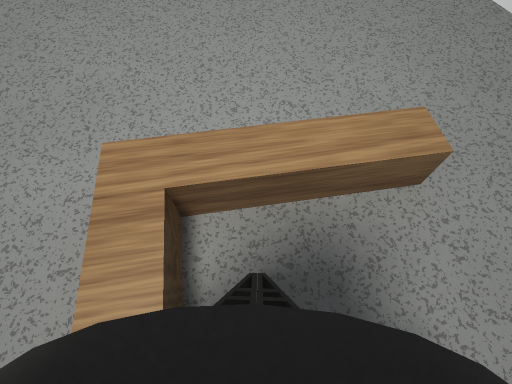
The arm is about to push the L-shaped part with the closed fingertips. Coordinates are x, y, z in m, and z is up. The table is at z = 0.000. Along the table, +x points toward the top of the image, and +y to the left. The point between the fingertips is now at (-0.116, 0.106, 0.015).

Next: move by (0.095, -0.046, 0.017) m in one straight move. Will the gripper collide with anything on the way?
Yes
